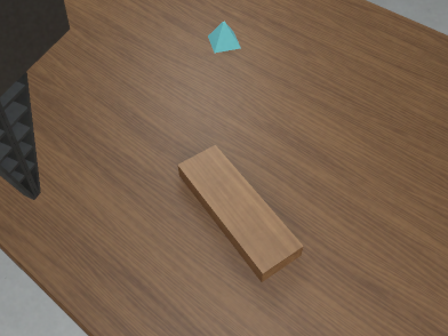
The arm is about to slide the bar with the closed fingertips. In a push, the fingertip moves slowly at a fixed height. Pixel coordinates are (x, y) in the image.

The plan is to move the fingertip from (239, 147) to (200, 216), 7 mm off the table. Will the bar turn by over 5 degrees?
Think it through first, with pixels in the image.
In the image, it goes mostly down.
The center of mass is at (236, 208).
The push's line passes left of the center of mass.
Pushing down, left of the center of mass, turns it counterclockwise.
Answer: Yes
